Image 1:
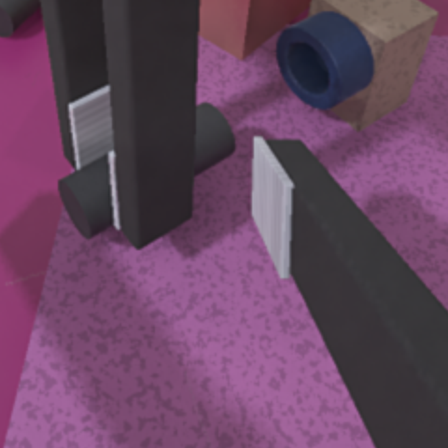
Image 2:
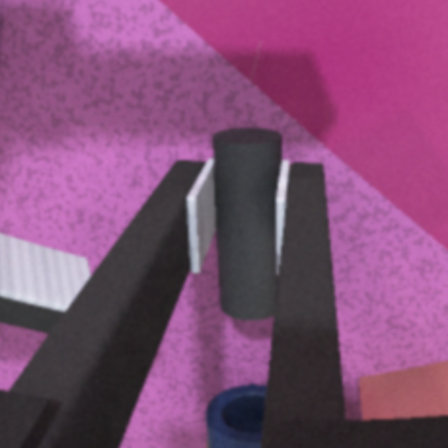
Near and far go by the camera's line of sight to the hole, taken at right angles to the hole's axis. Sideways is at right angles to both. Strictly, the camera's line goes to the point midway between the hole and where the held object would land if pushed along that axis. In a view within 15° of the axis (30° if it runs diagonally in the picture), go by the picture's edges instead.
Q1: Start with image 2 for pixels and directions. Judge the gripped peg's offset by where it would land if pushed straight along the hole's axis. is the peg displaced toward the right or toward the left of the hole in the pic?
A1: toward the right

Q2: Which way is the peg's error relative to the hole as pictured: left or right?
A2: Right

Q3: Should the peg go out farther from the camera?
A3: No

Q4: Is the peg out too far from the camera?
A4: Yes

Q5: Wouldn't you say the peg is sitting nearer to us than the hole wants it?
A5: No
